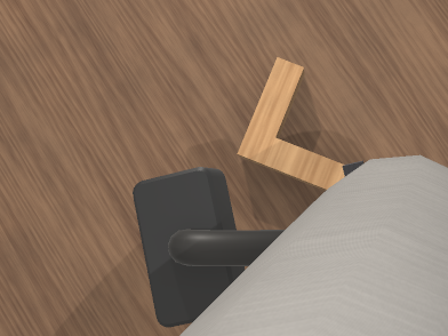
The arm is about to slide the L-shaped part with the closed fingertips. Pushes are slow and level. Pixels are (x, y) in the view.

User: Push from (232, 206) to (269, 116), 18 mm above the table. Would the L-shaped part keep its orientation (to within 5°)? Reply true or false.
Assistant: false
